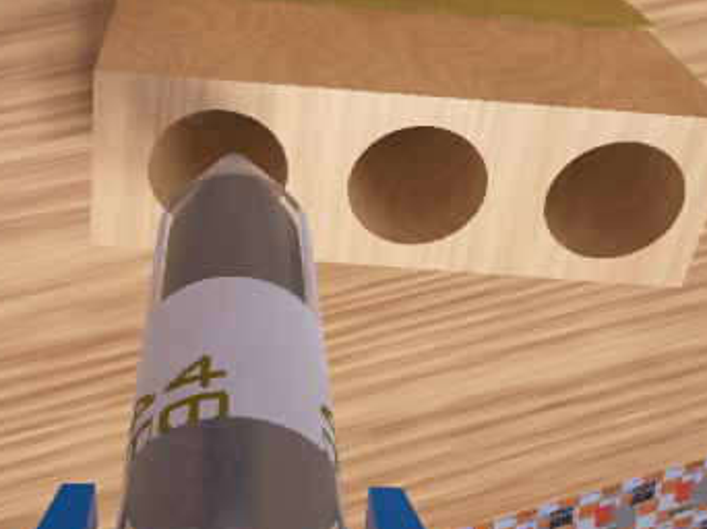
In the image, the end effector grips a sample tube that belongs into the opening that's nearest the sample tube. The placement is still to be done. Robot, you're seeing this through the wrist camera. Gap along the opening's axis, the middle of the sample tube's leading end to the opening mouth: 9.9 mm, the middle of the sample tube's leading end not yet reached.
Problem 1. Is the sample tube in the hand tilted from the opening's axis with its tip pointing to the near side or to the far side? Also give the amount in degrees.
0 degrees

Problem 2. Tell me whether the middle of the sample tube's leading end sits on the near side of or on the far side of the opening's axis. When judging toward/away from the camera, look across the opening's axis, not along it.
near side

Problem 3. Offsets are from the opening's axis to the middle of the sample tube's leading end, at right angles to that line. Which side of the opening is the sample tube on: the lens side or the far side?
the lens side

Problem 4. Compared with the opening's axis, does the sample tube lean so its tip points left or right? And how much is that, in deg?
0 degrees

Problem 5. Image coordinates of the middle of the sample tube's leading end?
[234, 168]

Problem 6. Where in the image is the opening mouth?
[217, 172]

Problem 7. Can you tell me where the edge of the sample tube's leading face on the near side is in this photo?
[234, 153]

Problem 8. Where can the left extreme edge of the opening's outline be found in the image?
[147, 170]

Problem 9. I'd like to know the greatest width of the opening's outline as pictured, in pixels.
140

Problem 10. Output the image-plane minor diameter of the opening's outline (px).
120

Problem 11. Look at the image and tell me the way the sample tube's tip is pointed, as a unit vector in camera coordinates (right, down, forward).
[0.01, -0.44, 0.90]

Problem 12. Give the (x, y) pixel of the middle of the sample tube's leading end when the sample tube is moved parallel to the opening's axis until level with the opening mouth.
[234, 141]

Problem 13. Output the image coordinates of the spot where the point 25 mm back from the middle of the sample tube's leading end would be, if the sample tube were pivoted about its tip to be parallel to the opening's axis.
[233, 252]

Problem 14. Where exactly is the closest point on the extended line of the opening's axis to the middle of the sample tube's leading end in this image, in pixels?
[216, 200]
